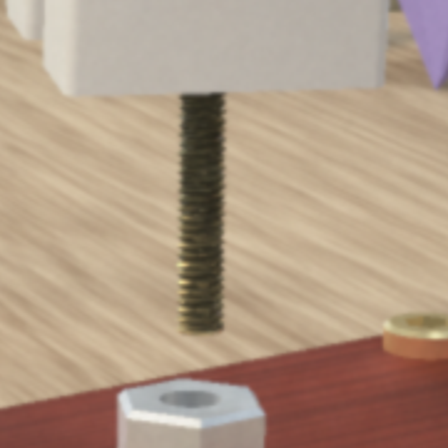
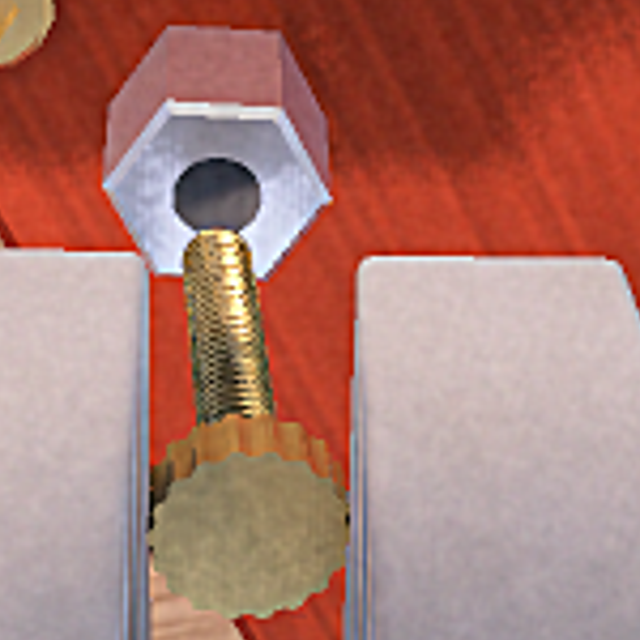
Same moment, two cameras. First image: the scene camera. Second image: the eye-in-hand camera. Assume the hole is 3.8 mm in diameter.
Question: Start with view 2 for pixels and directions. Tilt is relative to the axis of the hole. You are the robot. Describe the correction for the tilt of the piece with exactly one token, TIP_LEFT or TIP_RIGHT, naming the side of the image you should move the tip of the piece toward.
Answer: TIP_RIGHT
